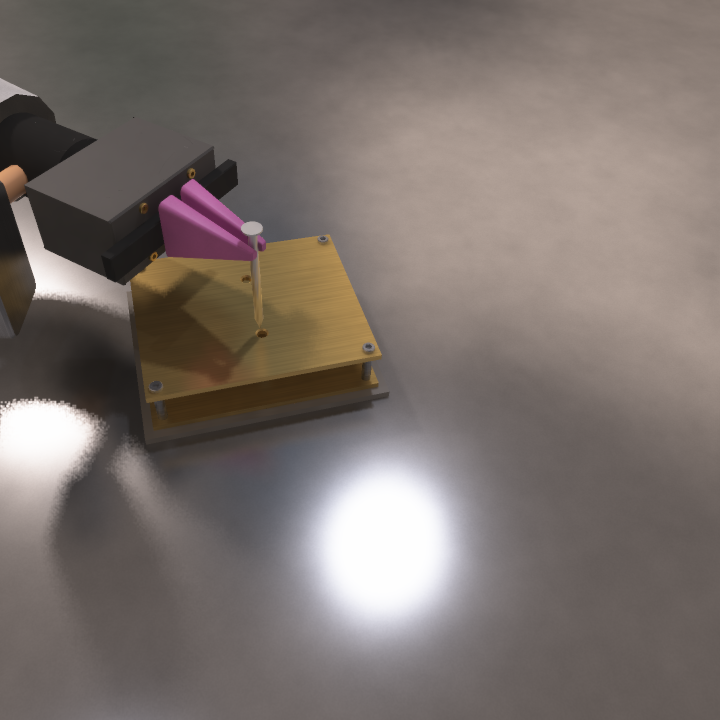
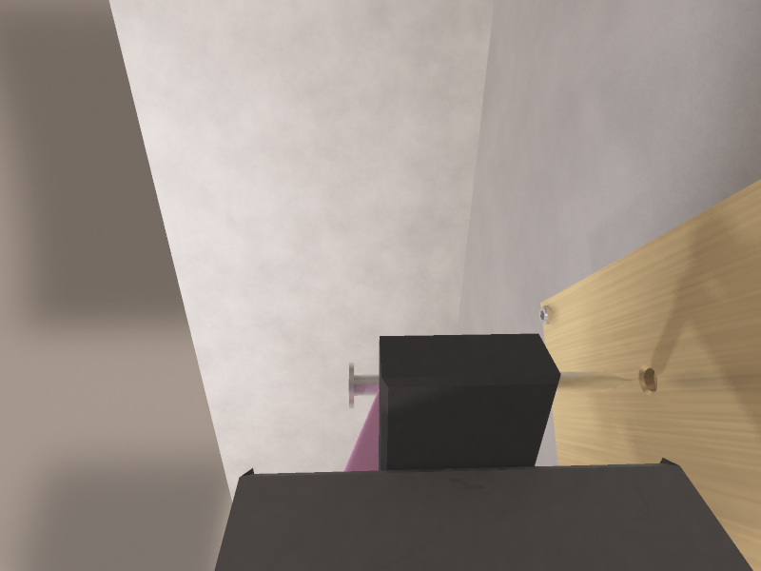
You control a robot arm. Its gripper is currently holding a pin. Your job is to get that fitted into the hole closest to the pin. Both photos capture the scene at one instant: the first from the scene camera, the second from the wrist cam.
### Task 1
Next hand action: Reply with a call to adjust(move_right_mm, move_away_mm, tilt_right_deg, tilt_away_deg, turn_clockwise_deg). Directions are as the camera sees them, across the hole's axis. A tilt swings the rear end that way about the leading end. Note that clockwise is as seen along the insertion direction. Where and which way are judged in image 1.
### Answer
adjust(0.9, 0.0, 1, 0, 0)
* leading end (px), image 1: [259, 327]
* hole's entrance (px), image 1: [262, 333]
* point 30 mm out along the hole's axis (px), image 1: [259, 289]
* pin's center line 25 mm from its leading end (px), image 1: [256, 291]
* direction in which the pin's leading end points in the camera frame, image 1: [-0.04, 0.67, 0.74]
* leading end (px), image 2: [631, 380]
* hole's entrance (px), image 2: [647, 379]
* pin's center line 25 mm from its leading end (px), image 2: [521, 382]
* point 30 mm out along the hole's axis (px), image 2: [516, 382]
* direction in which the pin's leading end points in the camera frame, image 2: [1.00, -0.01, 0.04]
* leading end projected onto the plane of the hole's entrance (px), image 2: [650, 380]
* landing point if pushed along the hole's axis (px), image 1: [260, 333]

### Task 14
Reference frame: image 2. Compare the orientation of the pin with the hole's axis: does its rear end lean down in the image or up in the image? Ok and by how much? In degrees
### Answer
0 deg
